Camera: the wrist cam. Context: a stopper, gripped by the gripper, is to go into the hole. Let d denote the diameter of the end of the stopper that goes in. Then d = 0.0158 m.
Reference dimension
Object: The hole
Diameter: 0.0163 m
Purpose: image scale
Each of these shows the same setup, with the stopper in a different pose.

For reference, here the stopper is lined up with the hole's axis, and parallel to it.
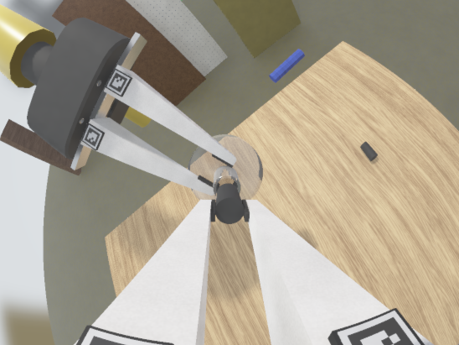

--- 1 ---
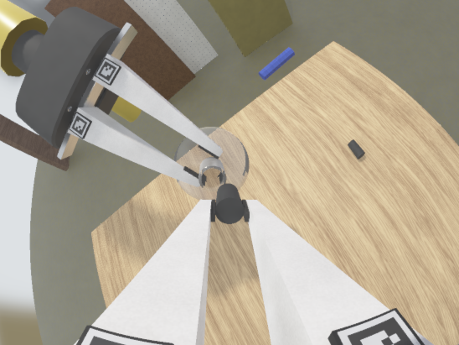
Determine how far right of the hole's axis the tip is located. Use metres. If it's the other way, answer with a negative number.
0.0088

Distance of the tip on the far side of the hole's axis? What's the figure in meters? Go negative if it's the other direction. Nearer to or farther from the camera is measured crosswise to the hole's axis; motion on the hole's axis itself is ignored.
0.0085
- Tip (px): (227, 193)
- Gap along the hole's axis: 0.0111 m

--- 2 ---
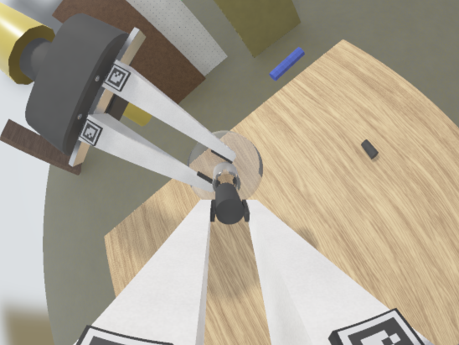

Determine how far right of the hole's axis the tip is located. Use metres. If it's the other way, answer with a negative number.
-0.0010

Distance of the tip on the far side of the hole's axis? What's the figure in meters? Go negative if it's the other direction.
0.0031
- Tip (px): (225, 192)
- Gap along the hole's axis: 0.0074 m

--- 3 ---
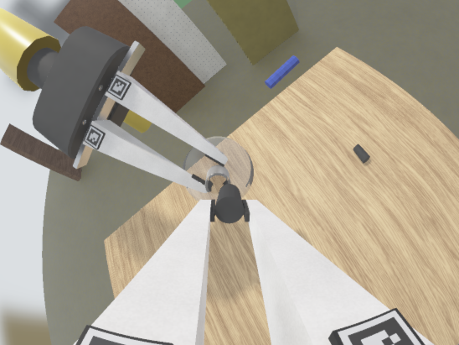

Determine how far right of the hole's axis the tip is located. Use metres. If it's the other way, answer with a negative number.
0.0079

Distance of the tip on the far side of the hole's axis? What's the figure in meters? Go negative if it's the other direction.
0.0007
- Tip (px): (229, 193)

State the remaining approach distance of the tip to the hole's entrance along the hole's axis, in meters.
Hard to tell at this size: about 0.0080 to 0.0260 m. A closer look would help.

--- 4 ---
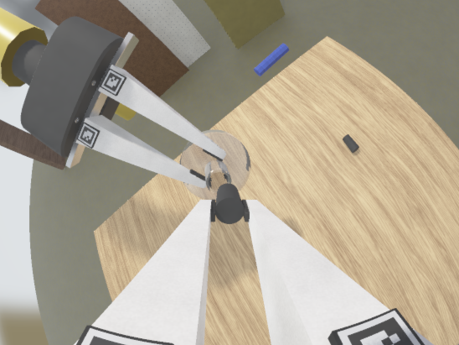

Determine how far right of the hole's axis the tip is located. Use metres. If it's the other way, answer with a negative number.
0.0041

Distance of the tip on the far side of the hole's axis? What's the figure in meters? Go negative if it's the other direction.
0.0013
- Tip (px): (227, 193)
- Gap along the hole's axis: 0.0226 m

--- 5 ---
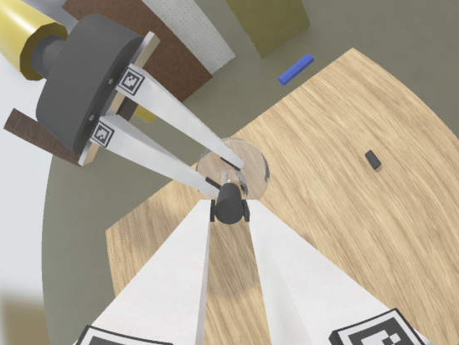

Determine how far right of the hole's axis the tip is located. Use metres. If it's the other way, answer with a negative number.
-0.0035

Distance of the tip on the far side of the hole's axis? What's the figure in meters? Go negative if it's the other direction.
-0.0044
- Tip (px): (229, 192)
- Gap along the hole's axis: 0.0109 m

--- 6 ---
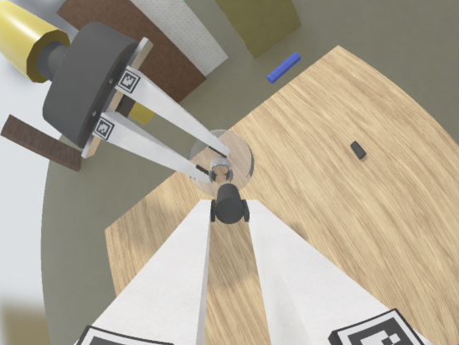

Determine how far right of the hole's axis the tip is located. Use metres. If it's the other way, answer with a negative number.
0.0042

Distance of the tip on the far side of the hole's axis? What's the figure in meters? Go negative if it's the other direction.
0.0034
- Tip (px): (228, 193)

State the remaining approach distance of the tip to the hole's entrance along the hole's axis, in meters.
Hard to tell at this size: about 0.0210 to 0.0400 m. A closer look would help.

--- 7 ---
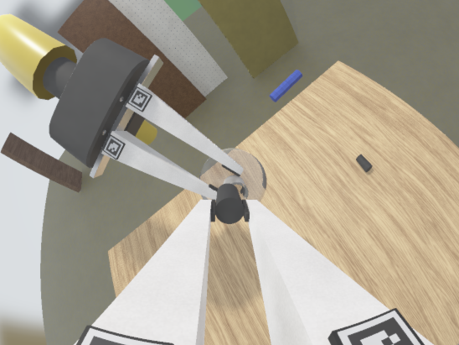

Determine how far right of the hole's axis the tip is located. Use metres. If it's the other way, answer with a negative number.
-0.0087

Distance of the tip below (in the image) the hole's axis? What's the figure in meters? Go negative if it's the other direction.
-0.0086
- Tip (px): (227, 193)

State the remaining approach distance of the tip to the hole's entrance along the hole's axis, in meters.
Hard to tell at this size: about 0.0150 to 0.0340 m. A closer look would help.
